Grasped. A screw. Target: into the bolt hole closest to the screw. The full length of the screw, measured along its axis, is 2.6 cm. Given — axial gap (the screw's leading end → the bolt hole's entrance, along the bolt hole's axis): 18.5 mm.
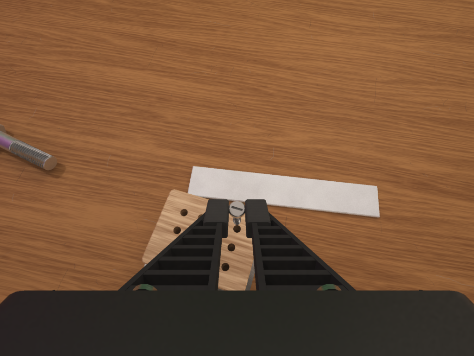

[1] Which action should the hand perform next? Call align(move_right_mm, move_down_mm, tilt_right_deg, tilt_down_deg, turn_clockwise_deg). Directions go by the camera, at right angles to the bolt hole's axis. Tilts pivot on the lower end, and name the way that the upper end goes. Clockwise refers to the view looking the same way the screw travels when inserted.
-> align(0.0, 0.3, 0, 0, 0)
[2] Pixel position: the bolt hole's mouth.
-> (237, 228)
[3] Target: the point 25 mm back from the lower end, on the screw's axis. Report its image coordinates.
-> (236, 209)
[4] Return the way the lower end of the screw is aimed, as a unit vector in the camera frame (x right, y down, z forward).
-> [0.00, 0.37, 0.93]
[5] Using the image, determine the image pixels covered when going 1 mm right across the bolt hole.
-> 1.7
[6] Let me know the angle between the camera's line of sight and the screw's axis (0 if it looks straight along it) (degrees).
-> 13°
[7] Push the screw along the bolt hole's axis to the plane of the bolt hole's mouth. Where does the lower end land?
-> (237, 228)
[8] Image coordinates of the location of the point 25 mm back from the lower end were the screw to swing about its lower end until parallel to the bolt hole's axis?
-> (237, 209)
